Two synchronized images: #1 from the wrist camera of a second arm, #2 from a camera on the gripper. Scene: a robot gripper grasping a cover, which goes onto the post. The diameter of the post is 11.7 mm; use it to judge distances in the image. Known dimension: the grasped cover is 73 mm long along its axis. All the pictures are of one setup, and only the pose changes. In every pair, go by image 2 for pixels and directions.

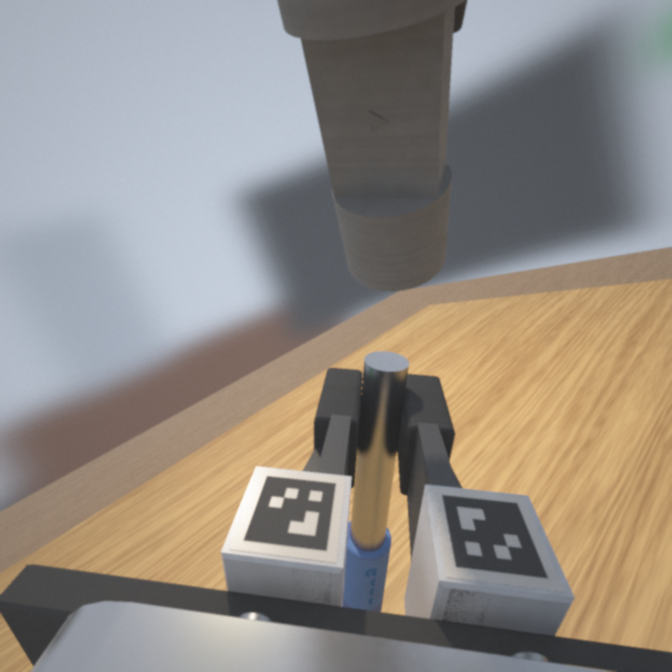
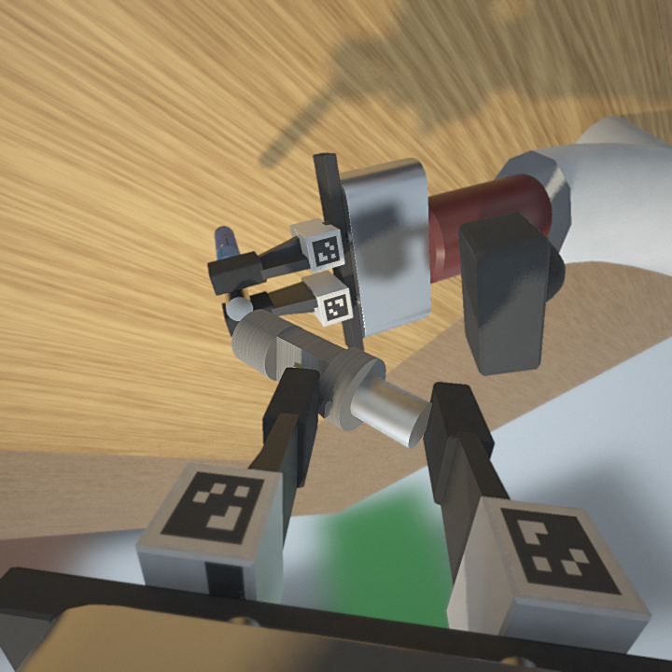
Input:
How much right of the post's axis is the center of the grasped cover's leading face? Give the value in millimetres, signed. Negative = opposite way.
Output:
3

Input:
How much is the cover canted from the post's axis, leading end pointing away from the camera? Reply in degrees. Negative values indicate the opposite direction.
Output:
-9
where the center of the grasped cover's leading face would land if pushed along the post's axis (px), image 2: (247, 309)

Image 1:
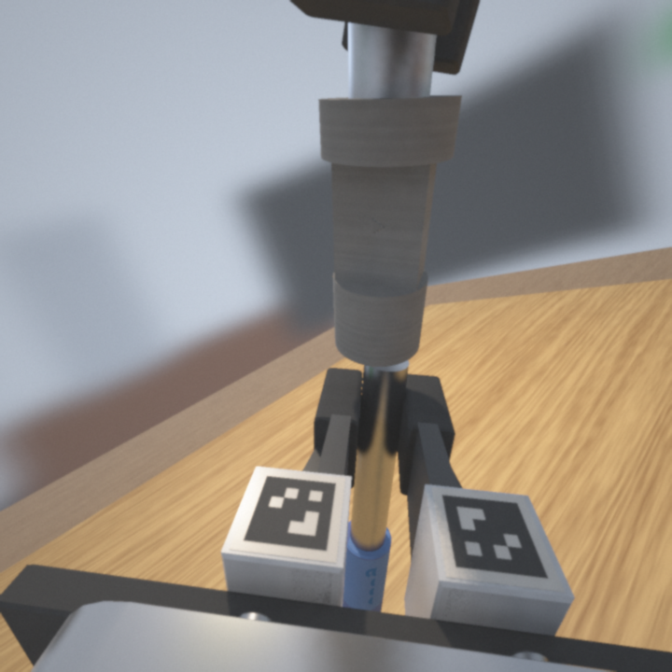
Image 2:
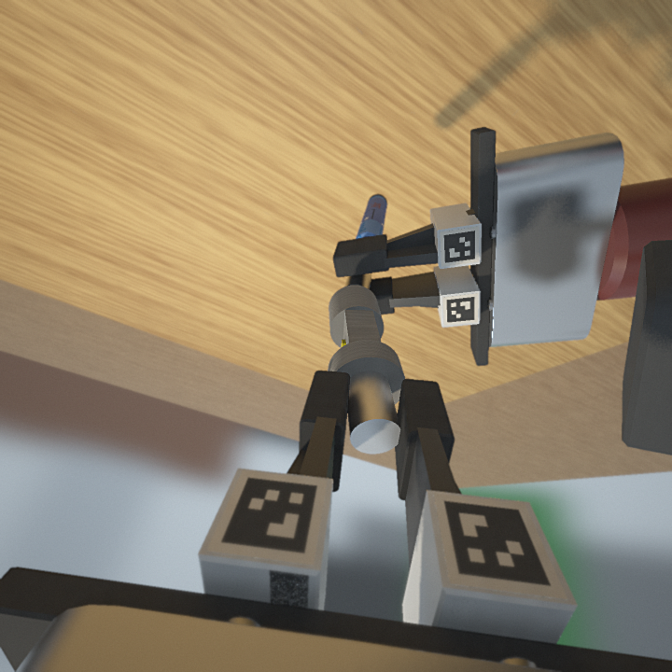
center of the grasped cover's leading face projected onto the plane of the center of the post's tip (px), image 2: (354, 301)

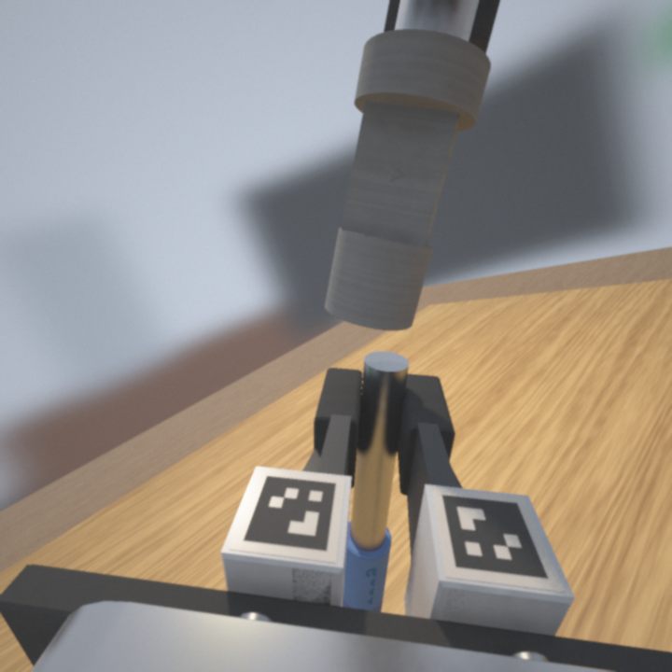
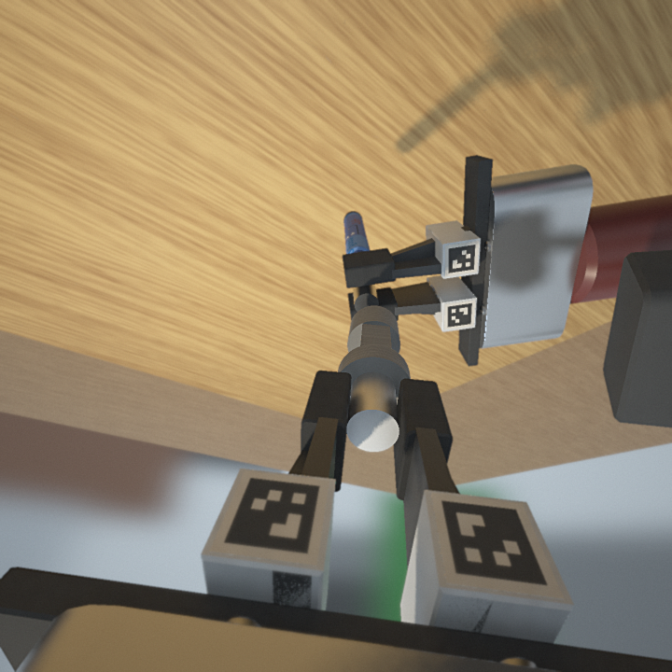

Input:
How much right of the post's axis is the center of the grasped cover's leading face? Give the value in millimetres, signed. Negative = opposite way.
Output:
2

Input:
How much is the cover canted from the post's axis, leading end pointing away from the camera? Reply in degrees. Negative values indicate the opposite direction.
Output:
8
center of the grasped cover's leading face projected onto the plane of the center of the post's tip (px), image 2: (371, 314)

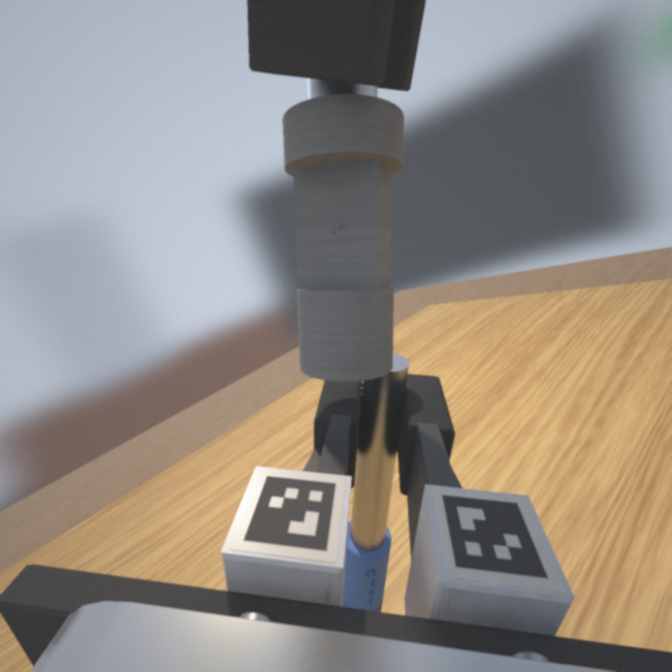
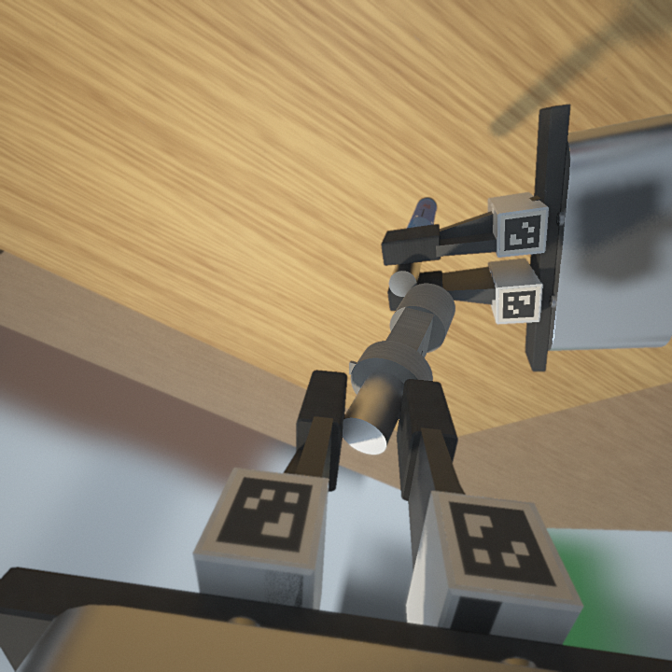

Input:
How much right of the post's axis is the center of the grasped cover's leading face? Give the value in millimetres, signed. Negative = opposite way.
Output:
13

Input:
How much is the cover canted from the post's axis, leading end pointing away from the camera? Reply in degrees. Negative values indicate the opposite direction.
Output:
-8
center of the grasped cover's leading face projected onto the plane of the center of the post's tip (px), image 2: (429, 303)

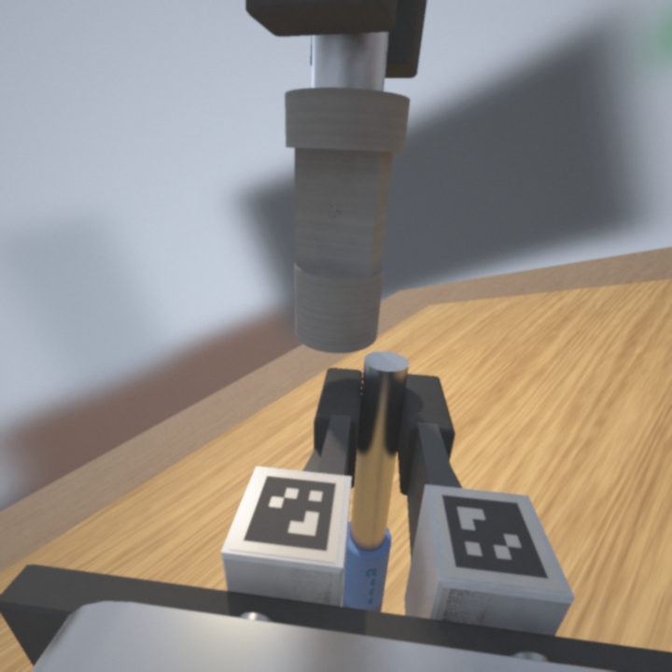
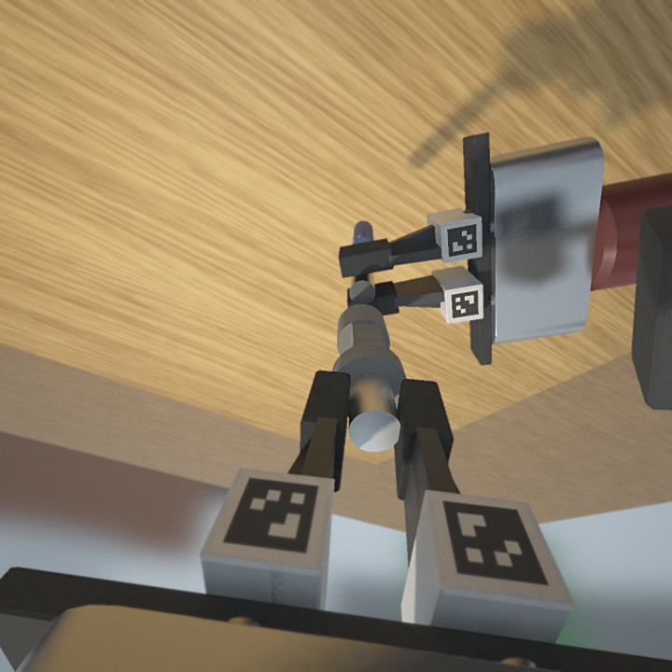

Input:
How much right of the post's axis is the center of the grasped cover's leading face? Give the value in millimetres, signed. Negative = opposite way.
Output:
0

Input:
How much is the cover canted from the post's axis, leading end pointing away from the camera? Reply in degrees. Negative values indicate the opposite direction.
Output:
1
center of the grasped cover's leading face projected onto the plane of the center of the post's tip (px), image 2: (361, 321)
